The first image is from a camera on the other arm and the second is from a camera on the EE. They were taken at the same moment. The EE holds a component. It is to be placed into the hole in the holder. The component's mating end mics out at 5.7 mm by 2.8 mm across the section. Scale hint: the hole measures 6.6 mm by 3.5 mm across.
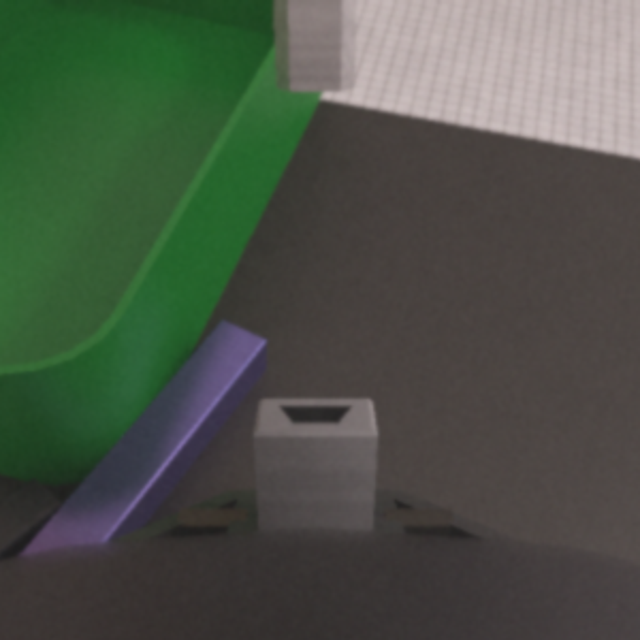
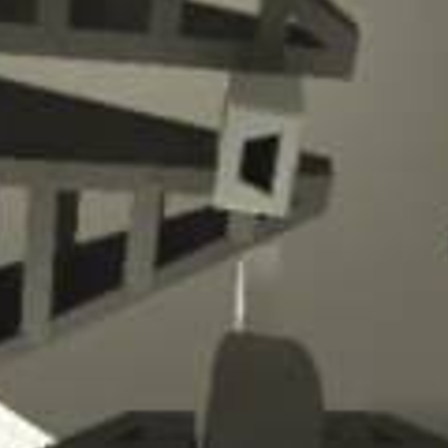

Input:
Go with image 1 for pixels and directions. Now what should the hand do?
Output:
It's lined up and straight, so push it straight in.
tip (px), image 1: [315, 90]
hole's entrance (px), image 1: [315, 414]
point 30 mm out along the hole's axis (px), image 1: [315, 1]
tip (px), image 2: [256, 272]
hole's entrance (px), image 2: [258, 162]
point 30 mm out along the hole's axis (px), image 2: [258, 300]
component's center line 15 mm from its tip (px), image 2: [257, 361]
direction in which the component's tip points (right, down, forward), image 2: [0.00, -0.56, 0.83]
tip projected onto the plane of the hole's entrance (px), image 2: [257, 162]
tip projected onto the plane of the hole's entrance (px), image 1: [315, 414]

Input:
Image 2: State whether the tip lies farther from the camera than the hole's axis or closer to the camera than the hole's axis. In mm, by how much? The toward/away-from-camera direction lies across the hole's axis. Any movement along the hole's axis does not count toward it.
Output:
0 mm
